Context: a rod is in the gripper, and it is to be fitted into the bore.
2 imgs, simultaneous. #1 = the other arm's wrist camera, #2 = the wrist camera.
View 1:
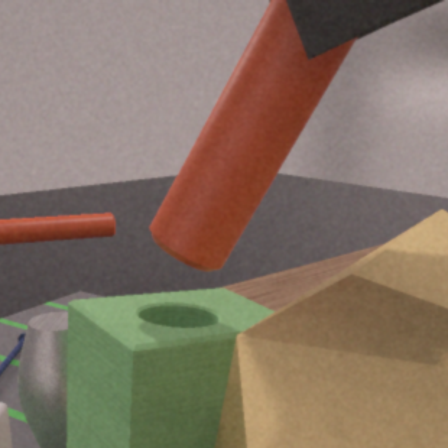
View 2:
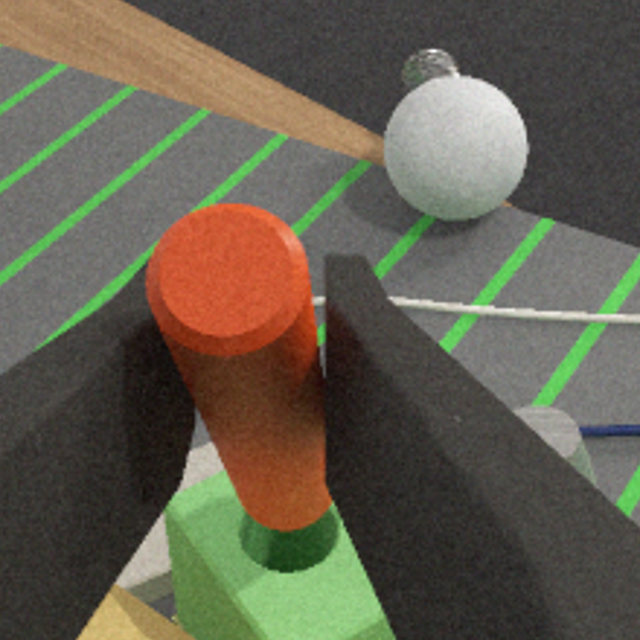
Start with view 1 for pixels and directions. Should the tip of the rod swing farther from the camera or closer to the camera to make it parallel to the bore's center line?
closer
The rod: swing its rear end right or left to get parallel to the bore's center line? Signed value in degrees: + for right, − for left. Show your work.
Tip at (182, 253)
30 mm back along its center line: (263, 109)
If it were straight, that would be at (193, 85)
The difference has a component of 71.5 px right
At about 5.66 px/mm, that's 71.5 / 5.66 = 12.6 mm
Its rear end leans asin(12.6 / 30) = 25° that way, so its tip points left
Answer: -25
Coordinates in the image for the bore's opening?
(178, 314)
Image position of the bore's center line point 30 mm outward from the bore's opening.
(189, 156)
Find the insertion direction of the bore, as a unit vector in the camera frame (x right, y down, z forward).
[-0.09, 0.94, 0.33]
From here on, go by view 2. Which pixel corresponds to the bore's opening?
(288, 528)
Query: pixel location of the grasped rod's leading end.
(287, 481)
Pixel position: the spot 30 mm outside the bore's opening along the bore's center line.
(283, 405)
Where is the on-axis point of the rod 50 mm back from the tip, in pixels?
(260, 389)
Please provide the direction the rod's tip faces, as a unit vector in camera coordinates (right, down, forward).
[0.04, 0.37, 0.93]
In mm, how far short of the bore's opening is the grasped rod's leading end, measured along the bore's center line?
12.2 mm
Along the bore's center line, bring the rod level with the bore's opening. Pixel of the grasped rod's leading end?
(288, 528)
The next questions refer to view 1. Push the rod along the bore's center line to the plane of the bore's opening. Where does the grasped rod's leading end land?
(178, 314)
